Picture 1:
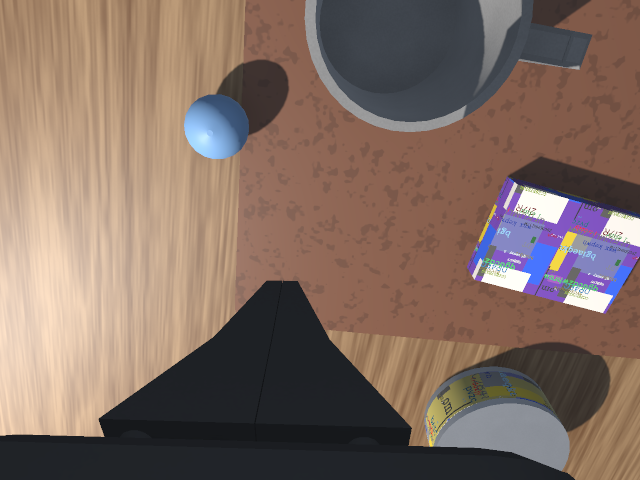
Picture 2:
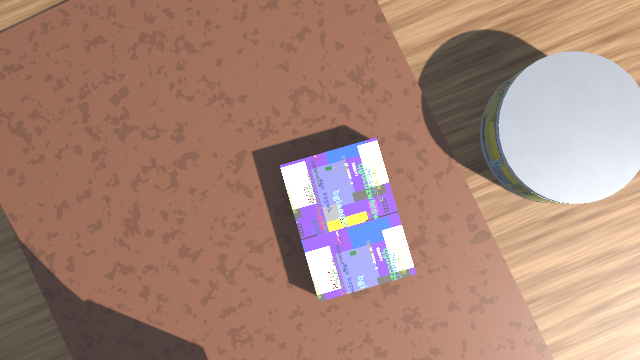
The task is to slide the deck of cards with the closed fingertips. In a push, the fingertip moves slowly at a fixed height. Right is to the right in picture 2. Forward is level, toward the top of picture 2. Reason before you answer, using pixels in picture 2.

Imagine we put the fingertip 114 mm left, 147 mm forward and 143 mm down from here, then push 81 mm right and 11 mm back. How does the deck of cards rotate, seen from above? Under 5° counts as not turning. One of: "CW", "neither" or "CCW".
Center of mass: (347, 218)
Path: (216, 220) to (351, 238)
Looking along the push, its line passes 11 mm right of the center of mass.
Pushing on the right turns it counterclockwise.
Answer: CCW
